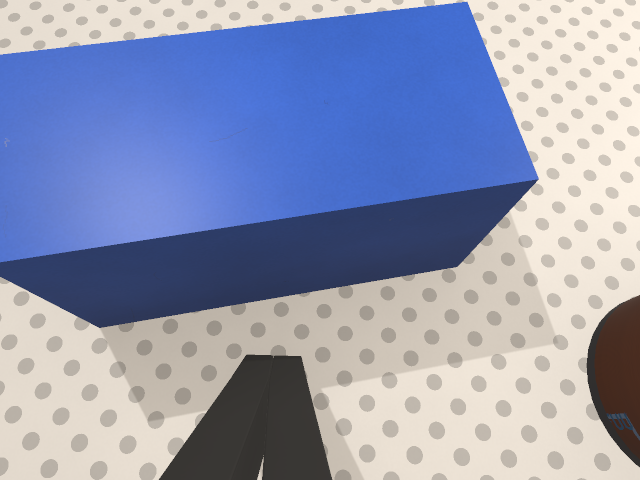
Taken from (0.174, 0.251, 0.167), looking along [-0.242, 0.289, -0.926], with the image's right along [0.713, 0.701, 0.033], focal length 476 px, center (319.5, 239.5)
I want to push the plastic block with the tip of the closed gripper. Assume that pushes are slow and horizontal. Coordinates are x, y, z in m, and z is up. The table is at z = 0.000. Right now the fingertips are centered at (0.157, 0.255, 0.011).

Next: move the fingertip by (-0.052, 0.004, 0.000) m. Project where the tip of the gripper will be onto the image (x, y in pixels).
(177, 264)

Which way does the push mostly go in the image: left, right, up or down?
up

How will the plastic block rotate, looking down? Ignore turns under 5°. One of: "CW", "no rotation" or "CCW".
CW
